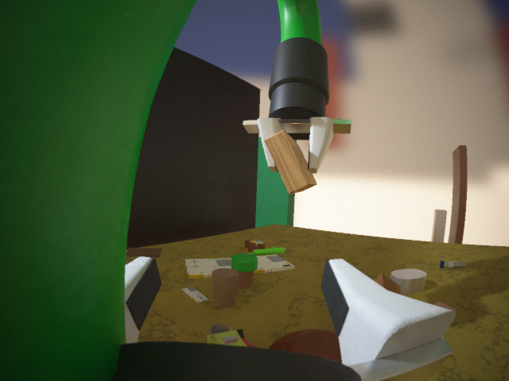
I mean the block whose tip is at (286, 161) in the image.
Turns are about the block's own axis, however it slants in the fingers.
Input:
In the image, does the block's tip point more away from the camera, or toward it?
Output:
toward

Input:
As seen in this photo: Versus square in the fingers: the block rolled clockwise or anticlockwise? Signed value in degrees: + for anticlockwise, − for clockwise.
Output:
+28

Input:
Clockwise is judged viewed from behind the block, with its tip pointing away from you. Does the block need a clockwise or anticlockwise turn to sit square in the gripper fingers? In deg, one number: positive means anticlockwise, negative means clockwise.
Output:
+28
